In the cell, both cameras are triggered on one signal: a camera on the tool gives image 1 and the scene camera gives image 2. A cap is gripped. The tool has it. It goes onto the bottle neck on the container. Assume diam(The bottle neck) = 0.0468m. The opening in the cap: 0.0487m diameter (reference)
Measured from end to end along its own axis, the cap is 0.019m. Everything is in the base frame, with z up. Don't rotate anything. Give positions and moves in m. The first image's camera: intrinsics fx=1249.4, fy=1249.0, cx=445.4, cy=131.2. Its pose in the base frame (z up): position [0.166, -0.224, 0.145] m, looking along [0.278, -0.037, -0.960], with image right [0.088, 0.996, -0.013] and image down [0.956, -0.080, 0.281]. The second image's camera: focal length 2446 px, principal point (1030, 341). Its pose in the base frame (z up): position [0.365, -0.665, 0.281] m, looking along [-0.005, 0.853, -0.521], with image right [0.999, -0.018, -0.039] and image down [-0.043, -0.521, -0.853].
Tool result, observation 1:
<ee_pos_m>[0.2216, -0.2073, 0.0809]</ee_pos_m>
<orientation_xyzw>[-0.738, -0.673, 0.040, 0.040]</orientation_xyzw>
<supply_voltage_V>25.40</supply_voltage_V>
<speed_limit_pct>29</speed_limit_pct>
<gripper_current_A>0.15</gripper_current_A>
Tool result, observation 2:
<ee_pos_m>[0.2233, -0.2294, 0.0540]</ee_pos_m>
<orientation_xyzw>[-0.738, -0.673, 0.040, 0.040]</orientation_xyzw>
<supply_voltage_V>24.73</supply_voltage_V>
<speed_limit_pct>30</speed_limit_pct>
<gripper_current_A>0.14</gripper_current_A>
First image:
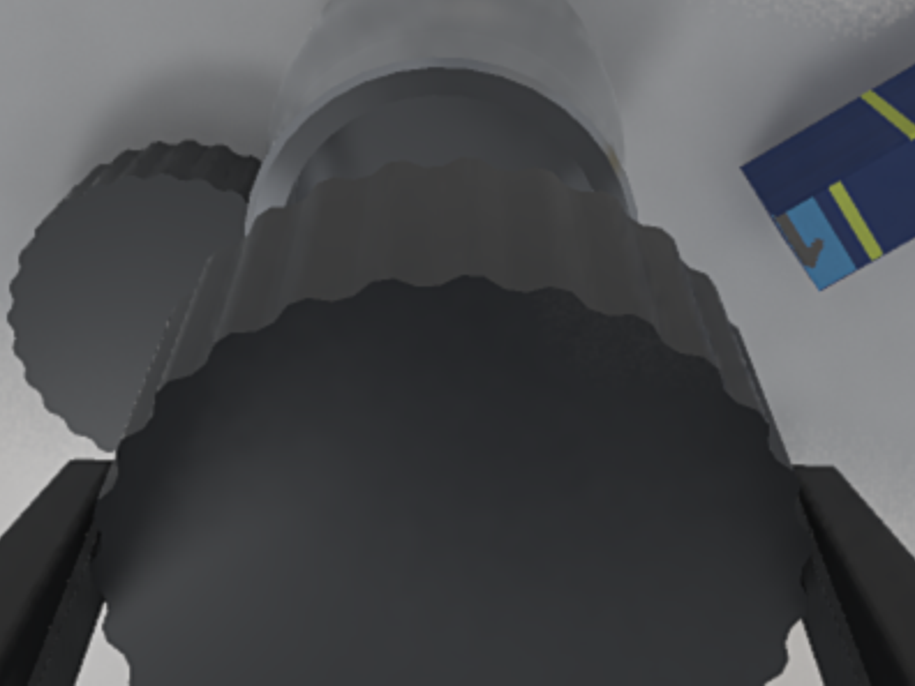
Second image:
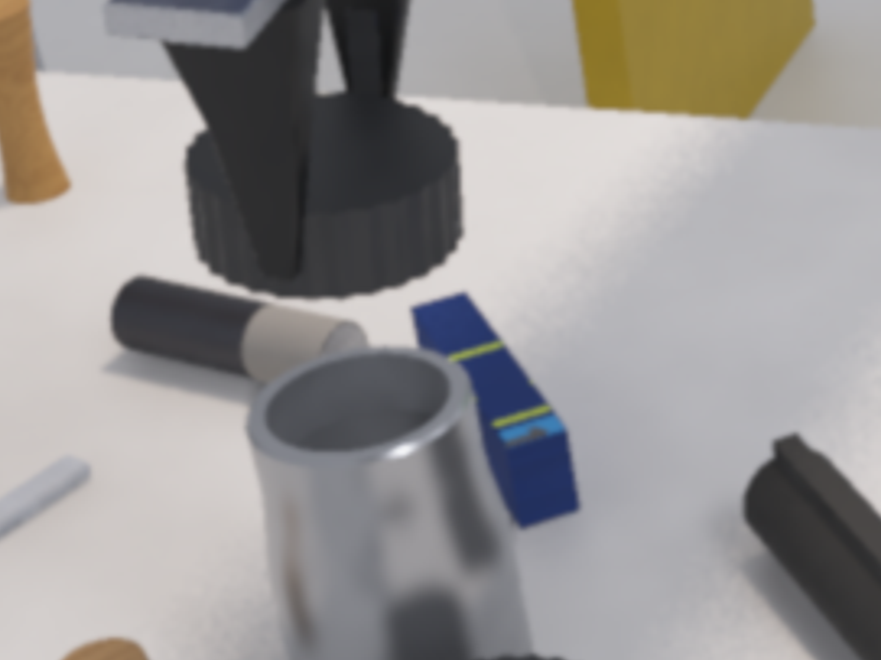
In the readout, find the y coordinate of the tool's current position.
-0.2294 m
